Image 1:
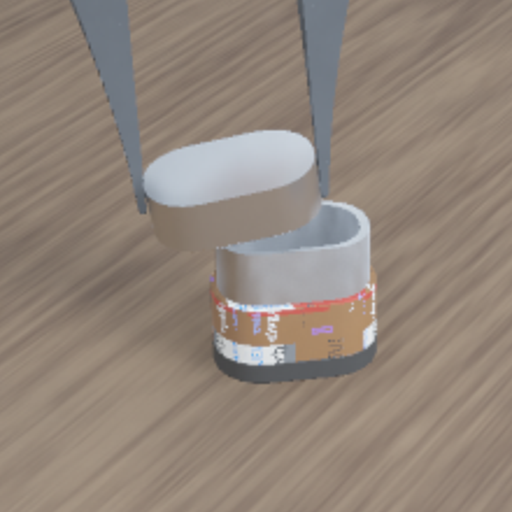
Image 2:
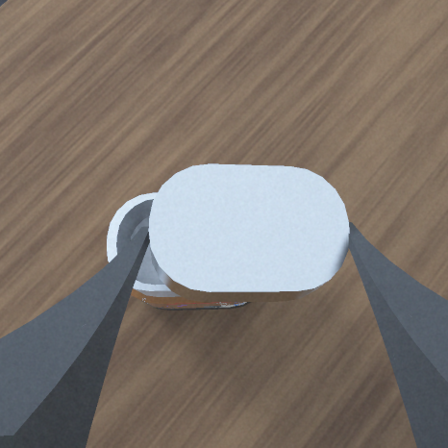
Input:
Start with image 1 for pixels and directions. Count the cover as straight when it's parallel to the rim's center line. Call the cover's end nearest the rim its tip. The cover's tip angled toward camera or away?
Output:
away

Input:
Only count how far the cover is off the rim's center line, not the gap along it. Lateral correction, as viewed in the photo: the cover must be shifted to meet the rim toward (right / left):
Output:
Right

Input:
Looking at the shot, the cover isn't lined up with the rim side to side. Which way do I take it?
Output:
Right

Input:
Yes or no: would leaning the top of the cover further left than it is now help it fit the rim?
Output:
no
